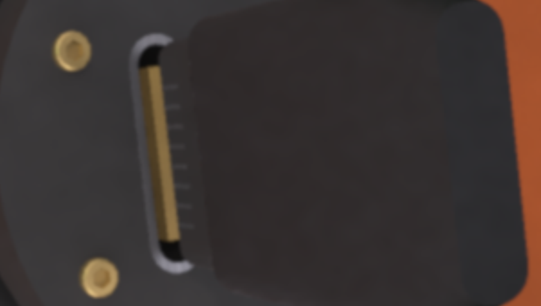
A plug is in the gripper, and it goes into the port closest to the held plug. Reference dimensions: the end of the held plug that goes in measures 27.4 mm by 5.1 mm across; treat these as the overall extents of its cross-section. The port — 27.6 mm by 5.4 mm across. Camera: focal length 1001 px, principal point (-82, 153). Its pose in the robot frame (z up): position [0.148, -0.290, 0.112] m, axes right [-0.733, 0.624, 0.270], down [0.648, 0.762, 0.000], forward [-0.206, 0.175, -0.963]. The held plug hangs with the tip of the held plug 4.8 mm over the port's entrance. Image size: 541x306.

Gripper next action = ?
It's lined up and straight, so guide it straight in.
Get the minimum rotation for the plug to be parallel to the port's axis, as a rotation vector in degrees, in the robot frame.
[0, 0, 0]
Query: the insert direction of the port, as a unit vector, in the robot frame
[0.00, 0.00, -1.00]
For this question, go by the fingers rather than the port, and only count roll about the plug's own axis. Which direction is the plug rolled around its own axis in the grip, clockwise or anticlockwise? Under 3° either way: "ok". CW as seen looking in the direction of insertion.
ok
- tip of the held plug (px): (187, 153)
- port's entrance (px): (167, 153)
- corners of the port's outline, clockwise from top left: (135, 48), (173, 43), (198, 257), (160, 264)
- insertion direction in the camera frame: [-0.27, 0.00, 0.96]
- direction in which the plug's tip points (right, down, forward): [-0.27, 0.00, 0.96]
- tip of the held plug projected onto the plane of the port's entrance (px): (167, 153)
